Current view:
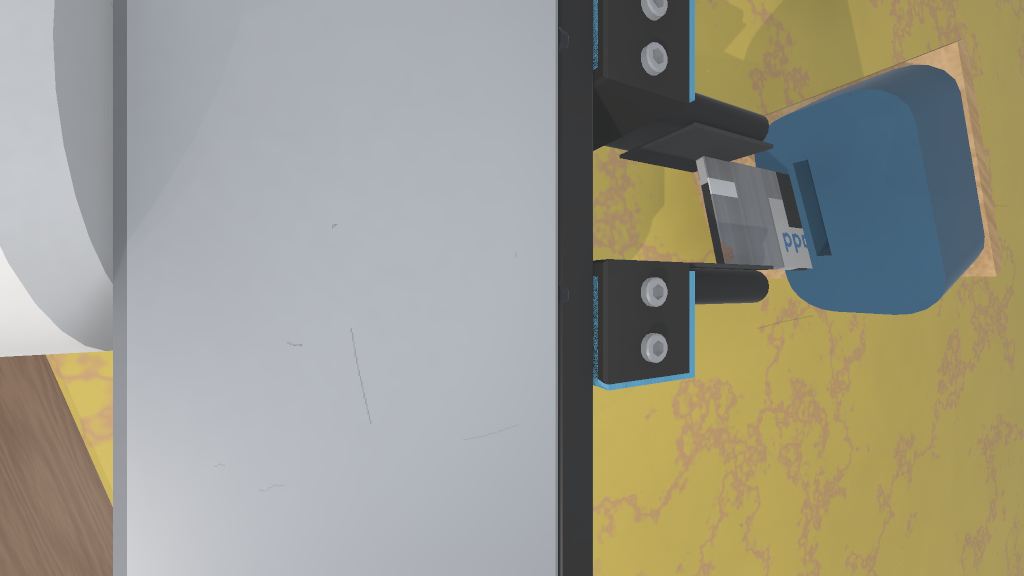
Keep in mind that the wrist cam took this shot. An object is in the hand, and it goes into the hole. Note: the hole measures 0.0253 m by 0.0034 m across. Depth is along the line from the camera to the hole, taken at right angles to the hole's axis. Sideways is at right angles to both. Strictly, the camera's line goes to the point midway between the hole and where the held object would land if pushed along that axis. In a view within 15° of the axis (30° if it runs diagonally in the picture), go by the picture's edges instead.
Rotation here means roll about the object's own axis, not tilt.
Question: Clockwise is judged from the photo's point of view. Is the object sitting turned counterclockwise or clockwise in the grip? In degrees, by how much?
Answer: counterclockwise, 12.2 degrees

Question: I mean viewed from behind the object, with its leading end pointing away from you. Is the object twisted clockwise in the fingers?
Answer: no
